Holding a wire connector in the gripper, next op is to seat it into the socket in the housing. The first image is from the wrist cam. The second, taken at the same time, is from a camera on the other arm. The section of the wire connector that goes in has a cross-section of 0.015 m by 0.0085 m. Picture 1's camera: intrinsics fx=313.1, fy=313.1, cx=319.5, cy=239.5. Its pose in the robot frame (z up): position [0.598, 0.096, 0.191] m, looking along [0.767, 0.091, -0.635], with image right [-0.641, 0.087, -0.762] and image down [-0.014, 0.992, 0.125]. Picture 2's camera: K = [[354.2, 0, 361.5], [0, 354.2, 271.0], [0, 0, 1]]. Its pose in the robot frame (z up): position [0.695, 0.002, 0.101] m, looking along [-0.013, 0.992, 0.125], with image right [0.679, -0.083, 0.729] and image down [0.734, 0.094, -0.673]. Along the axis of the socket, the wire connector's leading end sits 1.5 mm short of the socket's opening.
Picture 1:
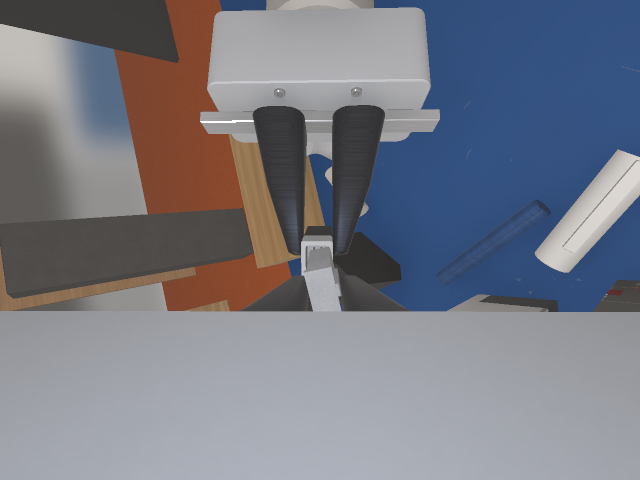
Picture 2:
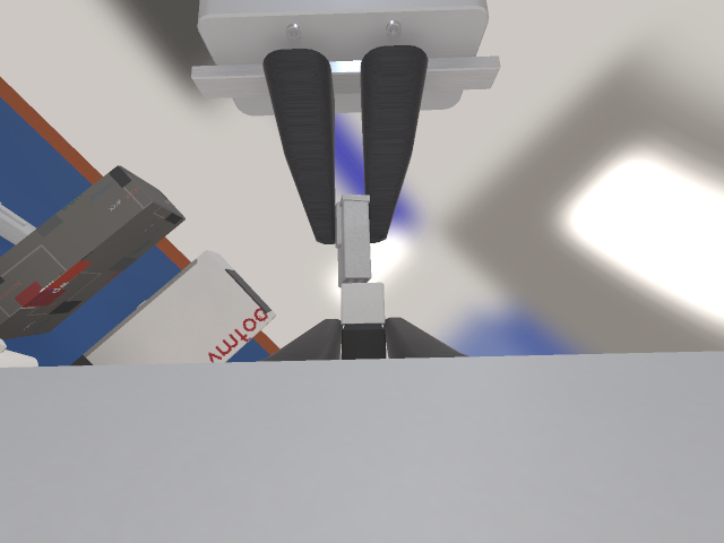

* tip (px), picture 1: (323, 265)
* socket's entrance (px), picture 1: (316, 264)
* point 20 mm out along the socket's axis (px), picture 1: (314, 280)
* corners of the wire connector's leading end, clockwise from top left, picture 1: (308, 250), (329, 246), (337, 280), (317, 284)
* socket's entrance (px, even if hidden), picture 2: (362, 287)
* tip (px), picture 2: (354, 283)
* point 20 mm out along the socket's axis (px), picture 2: (361, 229)
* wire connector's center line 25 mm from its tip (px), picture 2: (352, 212)
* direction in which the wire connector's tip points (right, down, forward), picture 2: [0.03, 0.97, -0.24]
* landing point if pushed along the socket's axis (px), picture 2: (354, 287)
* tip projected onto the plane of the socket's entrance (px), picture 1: (323, 264)
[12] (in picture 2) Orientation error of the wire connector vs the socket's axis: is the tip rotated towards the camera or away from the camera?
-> towards
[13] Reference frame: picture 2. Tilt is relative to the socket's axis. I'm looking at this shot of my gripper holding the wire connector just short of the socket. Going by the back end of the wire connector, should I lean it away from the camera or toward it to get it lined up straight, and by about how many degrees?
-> Toward the camera, 2.4°
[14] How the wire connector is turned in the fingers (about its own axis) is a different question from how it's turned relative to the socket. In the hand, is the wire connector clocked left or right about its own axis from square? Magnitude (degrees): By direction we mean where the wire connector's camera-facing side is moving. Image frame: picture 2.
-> right, 12.4 deg
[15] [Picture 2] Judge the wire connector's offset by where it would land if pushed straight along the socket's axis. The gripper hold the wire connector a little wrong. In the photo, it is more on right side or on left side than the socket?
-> Left side
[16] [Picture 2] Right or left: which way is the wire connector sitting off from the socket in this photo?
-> left
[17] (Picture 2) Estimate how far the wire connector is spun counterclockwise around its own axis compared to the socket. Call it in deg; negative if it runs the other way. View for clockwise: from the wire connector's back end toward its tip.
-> +12.4
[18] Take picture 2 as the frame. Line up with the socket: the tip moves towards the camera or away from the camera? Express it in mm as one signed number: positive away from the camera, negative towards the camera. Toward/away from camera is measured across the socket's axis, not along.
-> -0.1
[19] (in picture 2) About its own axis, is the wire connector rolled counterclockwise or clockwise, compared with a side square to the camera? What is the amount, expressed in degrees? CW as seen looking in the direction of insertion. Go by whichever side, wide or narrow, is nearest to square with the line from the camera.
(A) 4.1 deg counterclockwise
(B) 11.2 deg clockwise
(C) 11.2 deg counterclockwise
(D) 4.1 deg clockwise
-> C
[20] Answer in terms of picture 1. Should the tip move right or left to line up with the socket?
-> left
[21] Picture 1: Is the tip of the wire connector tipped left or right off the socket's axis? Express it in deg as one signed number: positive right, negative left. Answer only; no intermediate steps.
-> -0.9
